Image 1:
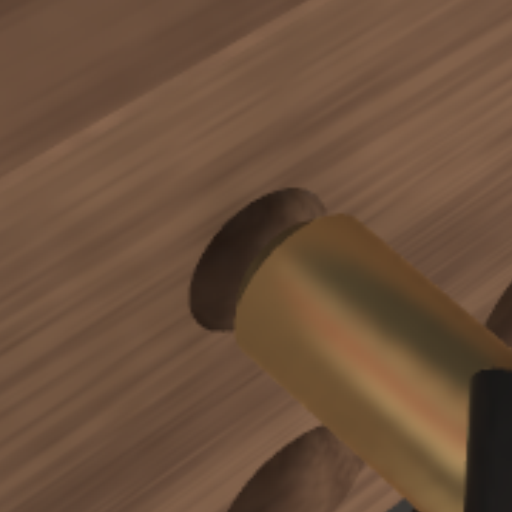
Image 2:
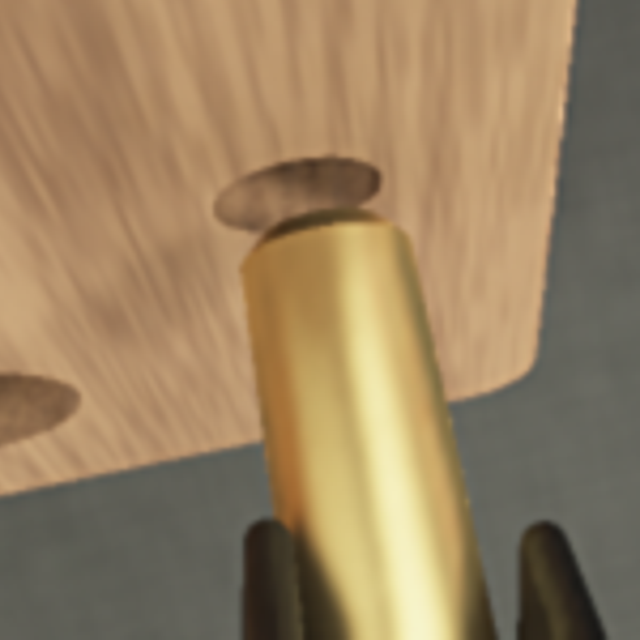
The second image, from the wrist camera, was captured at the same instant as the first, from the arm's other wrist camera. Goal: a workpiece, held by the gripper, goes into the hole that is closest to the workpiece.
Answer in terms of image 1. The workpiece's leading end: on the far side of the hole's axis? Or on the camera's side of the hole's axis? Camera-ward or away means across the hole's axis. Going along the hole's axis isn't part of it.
Camera's side
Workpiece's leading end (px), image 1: [285, 272]
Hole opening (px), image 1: [259, 261]
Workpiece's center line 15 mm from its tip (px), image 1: [413, 384]
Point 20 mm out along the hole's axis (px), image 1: [422, 410]
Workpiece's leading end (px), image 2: [321, 232]
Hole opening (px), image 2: [297, 196]
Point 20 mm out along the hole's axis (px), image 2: [349, 460]
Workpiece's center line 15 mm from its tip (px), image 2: [357, 433]
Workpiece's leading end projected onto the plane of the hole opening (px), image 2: [314, 193]
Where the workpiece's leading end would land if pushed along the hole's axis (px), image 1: [260, 249]
